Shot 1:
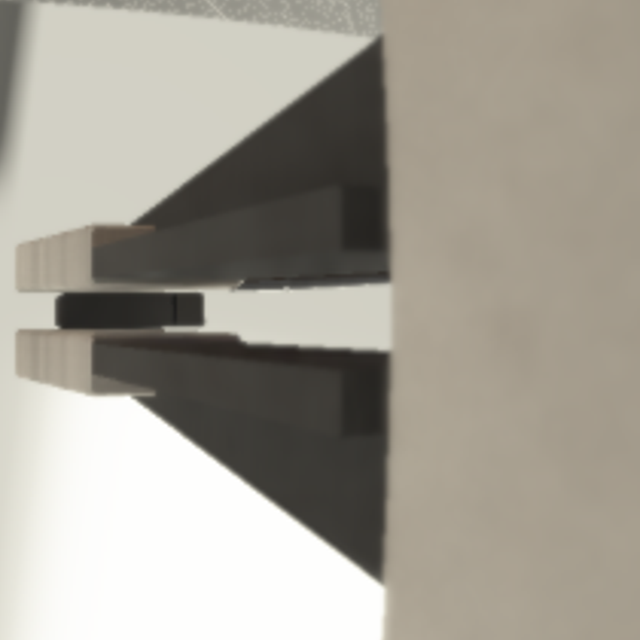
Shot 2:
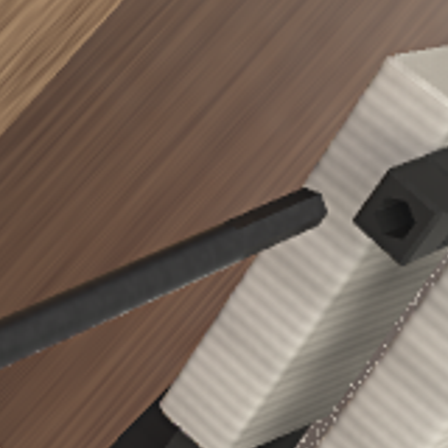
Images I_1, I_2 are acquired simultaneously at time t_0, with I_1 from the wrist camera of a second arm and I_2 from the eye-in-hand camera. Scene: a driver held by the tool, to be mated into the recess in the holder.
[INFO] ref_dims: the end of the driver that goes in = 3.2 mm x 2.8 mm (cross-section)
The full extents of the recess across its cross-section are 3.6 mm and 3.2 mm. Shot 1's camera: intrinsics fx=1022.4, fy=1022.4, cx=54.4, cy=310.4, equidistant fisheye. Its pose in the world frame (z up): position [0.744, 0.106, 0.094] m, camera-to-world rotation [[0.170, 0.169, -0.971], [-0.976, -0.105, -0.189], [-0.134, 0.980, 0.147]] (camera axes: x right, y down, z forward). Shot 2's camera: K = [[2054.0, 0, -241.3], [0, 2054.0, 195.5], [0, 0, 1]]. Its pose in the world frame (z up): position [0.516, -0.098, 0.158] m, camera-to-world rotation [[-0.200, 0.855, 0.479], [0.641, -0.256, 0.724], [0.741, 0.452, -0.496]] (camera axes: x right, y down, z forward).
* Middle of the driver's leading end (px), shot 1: (230, 284)
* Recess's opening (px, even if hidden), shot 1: (199, 310)
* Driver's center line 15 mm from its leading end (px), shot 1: (316, 279)
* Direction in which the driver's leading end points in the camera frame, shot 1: [-1.00, 0.06, -0.02]
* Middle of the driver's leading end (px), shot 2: (313, 205)
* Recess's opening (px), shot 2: (394, 218)
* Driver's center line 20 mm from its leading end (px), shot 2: (136, 283)
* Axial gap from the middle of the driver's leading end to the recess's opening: 5.2 mm
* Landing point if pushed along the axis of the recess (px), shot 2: (348, 192)
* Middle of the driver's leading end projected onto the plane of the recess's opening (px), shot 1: (201, 284)
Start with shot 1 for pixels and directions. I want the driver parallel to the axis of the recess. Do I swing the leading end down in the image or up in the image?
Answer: Up
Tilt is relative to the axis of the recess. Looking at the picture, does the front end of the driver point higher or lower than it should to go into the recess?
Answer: lower
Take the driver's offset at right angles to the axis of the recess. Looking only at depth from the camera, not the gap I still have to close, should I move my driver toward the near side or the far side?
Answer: Toward the far side.
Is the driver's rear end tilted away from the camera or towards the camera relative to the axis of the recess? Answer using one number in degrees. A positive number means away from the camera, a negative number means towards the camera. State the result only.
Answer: -9
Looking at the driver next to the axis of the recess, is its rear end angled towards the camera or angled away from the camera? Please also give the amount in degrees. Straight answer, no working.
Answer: 9° towards
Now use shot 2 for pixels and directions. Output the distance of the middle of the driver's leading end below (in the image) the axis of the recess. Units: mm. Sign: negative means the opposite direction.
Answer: -3.2
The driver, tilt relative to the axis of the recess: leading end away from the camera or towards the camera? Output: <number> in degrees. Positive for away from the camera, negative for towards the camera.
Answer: -9
